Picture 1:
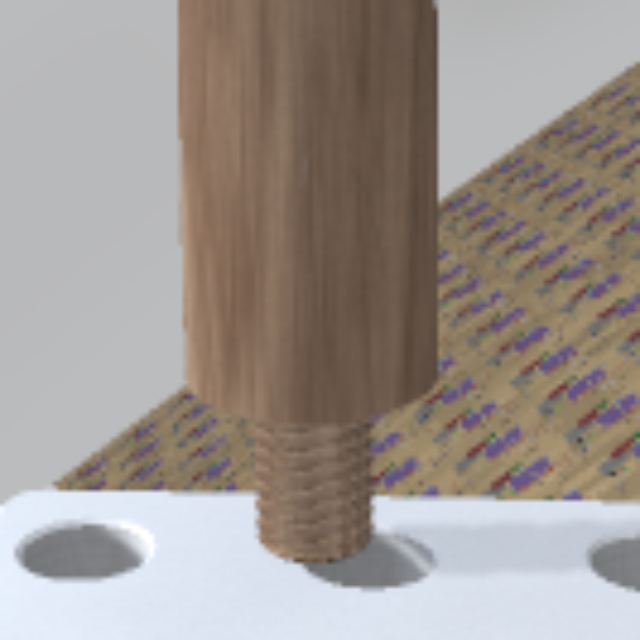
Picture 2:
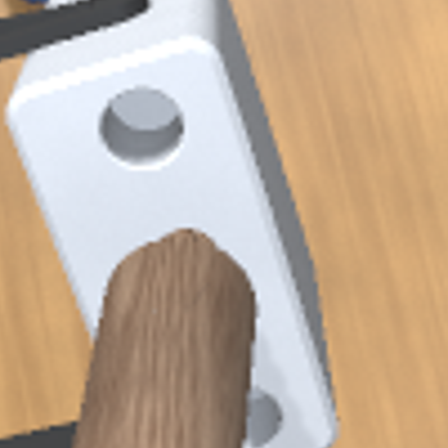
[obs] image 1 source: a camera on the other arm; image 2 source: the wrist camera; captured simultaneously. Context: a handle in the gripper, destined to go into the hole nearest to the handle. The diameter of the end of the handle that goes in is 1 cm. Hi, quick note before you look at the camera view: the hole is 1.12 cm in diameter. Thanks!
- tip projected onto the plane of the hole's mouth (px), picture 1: (315, 552)
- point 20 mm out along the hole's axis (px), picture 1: (373, 328)
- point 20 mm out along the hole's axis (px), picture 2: (194, 350)
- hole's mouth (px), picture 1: (369, 555)
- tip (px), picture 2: (187, 258)
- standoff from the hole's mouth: 1.5 mm
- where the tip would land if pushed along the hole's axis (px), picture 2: (187, 254)
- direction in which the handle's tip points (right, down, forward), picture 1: [-0.01, 0.89, 0.46]
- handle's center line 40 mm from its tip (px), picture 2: (165, 406)

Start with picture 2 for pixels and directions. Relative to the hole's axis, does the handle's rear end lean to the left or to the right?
left

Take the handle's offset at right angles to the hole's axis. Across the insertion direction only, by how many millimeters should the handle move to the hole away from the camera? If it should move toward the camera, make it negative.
+4.4 mm
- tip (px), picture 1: (315, 536)
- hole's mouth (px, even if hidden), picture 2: (195, 282)

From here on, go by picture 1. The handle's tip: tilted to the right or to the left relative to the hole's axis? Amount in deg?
right, 1°
